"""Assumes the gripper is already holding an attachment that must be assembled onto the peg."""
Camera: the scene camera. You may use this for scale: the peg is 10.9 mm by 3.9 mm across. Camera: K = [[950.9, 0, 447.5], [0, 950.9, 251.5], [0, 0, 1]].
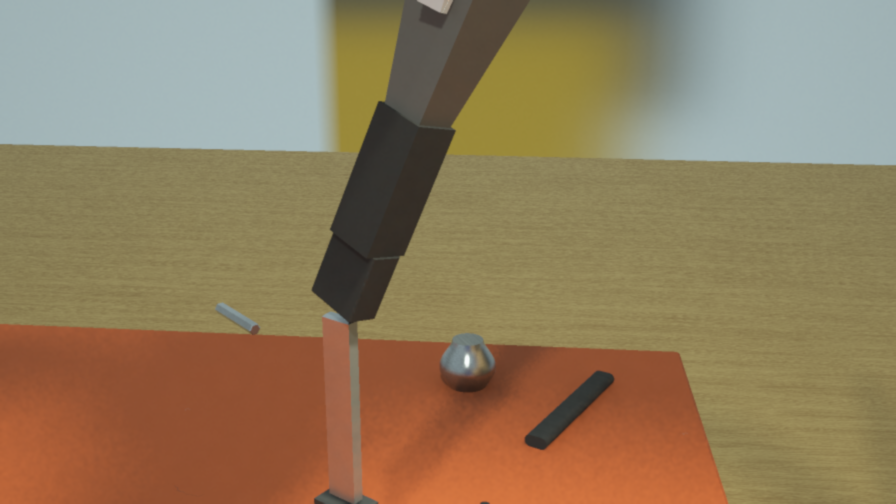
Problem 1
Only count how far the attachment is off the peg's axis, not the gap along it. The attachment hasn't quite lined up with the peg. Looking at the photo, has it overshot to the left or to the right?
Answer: It has overshot to the right.
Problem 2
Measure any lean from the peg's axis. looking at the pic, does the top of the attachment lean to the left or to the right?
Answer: right
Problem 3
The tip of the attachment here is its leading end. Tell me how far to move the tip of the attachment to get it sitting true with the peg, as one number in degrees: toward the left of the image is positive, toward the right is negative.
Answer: -21°
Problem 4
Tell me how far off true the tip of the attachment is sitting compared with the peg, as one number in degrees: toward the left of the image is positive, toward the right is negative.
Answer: 21°
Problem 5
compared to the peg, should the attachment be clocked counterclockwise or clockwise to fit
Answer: counterclockwise
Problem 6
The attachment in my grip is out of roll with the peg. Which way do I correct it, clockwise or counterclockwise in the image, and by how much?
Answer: Counterclockwise, by 4°.
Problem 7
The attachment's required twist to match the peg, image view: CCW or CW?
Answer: CCW
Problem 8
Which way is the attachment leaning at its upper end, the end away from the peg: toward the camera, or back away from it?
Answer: Toward the camera
